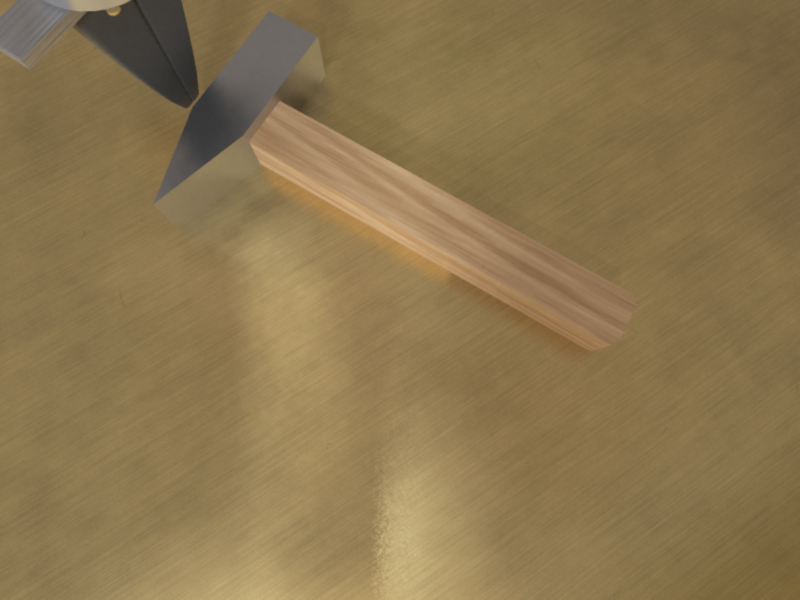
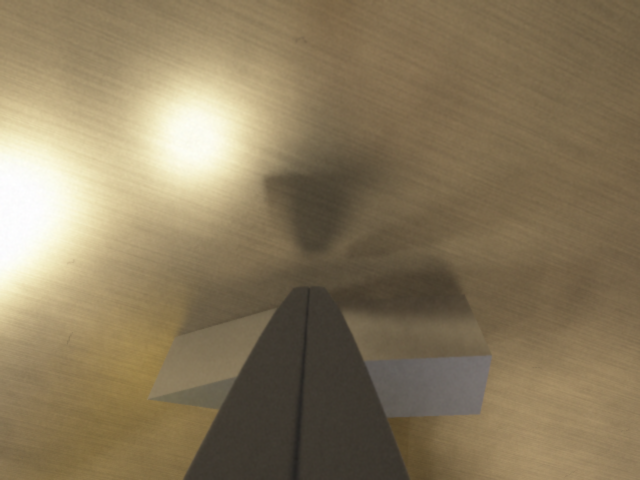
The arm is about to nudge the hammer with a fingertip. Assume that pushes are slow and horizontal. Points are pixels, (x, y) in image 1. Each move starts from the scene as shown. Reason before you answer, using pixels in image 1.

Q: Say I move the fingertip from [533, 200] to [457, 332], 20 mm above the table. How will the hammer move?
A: Center of mass: [267, 121]
Looking along the push, its line passes 148 mm left of the center of mass.
Pushing on the left turns it clockwise.
Answer: It slides, and turns clockwise by about 25° (seen from above).

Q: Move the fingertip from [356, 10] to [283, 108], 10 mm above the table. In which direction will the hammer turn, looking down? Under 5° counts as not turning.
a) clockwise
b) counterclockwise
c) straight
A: Center of mass: [267, 121]
The line of the push goes through the center of mass.
That leaves almost no lever to turn it.
Answer: c
